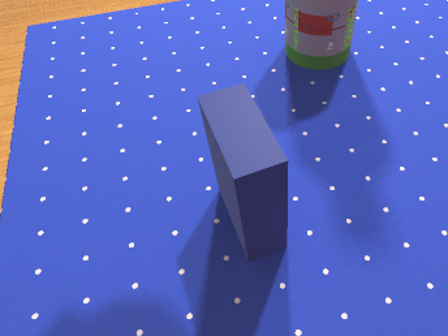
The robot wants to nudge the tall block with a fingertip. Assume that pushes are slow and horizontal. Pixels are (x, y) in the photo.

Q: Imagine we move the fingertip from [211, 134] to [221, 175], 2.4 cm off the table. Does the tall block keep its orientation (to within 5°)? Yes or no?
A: No

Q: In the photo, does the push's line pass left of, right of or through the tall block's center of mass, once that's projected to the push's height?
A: Left of it

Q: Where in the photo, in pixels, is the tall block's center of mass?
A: [246, 178]

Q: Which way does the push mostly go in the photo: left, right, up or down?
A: down
